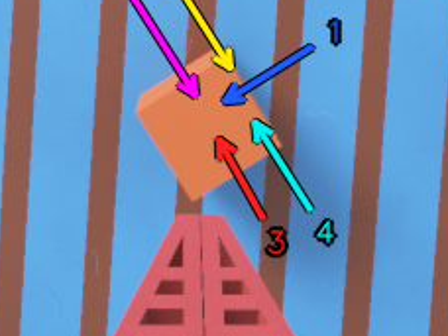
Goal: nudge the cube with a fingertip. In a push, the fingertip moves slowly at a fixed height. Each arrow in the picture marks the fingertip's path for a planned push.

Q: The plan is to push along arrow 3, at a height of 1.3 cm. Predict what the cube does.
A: It slides along with almost no turn.
